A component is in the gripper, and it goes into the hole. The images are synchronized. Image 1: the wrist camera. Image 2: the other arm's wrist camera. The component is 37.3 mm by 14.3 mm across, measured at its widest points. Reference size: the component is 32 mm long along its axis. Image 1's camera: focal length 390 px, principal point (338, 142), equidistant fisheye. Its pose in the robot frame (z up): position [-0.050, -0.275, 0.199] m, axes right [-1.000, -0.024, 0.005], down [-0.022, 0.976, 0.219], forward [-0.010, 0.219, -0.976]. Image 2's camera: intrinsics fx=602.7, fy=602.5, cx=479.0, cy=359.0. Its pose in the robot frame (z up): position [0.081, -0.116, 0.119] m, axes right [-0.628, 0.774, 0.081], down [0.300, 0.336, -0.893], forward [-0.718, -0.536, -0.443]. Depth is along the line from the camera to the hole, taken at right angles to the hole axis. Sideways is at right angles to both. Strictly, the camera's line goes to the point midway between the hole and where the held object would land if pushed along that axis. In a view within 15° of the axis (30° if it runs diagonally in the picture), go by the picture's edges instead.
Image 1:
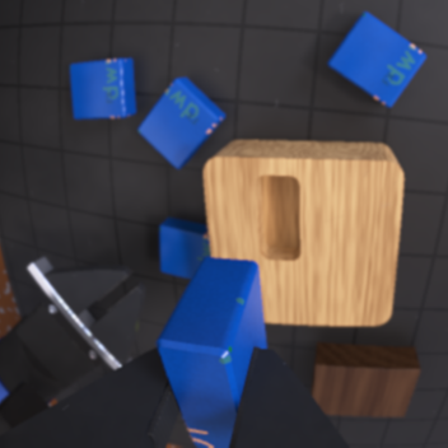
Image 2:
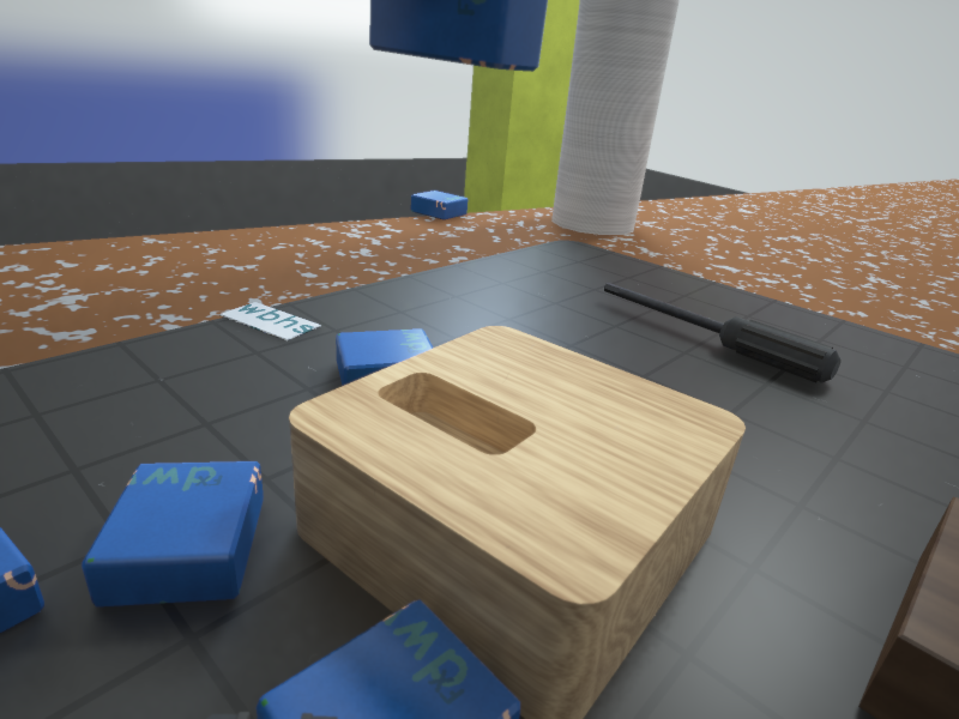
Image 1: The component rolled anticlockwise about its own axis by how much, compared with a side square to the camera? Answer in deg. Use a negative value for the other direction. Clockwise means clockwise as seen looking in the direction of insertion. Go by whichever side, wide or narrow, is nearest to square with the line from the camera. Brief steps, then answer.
Across its leading end, its midline runs from (215, 313) to (260, 317)
Square to the camera, that would run from (215, 307) to (260, 323)
So it's rolled about 20° anticlockwise
Final answer: 20
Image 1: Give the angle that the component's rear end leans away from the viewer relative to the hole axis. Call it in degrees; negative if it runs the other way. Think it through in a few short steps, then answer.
Leading end at (237, 315)
30 mm back along its center line: (208, 403)
If it were straight, that would be at (208, 400)
The difference has a component of 3.0 px away from the viewer
At about 2.66 px/mm, that's 3.0 / 2.66 = 1.1 mm
Its rear end leans asin(1.1 / 30) = 2° that way, so its leading end points toward the viewer
Final answer: 2
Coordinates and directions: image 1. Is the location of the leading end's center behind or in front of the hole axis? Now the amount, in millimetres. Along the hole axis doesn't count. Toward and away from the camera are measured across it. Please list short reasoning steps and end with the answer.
Image 1: leading end at (237, 315), hole at (278, 220)
Image 2: leading end at (450, 60), hole at (454, 409)
Let g be the gap along the axis, d the offset away from image 1's camera, and s the offset to the right in image 1
s ≈ -2.4 mm
In image 1 it looks 27.9 mm out along the axis: 0.43 g + 0.9 d + 0.01 s = 27.9
In image 2 it looks 73.4 mm out along the axis: 0.86 g - 0.44 d + 0.27 s = 73.4
Solving: g = 81.9 mm, d = -8.1 mm
Final answer: in front, 8.1 mm
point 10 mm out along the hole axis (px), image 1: (275, 229)
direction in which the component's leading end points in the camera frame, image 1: [0.00, -0.26, 0.97]
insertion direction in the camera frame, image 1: [-0.01, -0.22, 0.98]
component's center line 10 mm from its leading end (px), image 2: (454, 6)
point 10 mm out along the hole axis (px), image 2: (457, 376)
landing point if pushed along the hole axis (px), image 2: (432, 396)
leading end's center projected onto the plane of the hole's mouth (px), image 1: (279, 202)
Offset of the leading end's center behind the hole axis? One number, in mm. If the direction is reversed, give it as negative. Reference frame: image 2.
6.0
